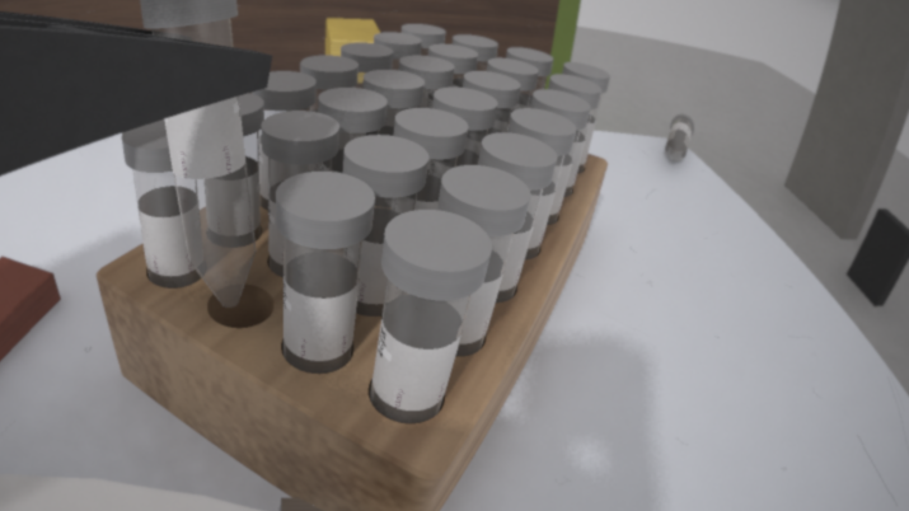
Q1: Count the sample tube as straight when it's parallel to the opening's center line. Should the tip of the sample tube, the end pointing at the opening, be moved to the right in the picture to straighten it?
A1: No
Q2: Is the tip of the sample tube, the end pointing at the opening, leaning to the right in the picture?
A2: Yes
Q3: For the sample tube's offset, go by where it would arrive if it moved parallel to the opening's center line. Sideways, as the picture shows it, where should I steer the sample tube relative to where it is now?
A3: Further right
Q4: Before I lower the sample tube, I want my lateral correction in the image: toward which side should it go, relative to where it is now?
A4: The right.
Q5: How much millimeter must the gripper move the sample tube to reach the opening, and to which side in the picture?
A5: 2.4 mm to the right
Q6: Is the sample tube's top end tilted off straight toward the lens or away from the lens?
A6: Away from the lens, 6.3 degrees.
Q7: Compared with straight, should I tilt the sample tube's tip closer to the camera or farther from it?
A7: Farther from the camera.
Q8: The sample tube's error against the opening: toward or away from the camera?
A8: Toward
